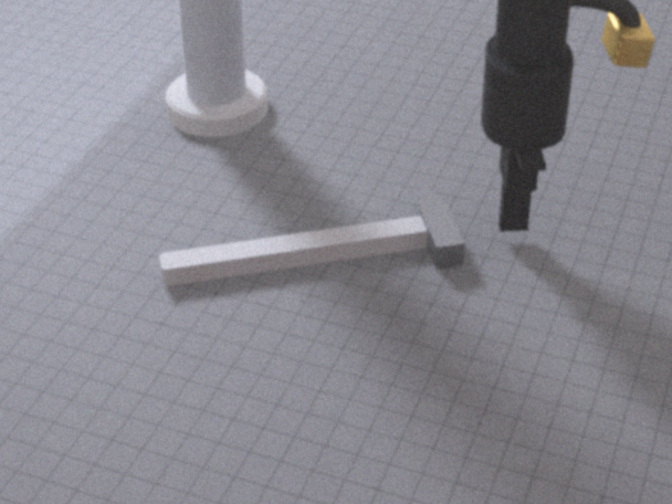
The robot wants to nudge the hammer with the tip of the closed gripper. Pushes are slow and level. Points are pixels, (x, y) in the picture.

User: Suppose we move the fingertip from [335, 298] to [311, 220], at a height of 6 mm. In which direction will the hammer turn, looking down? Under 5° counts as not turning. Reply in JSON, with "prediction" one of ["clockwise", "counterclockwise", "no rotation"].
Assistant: {"prediction": "clockwise"}
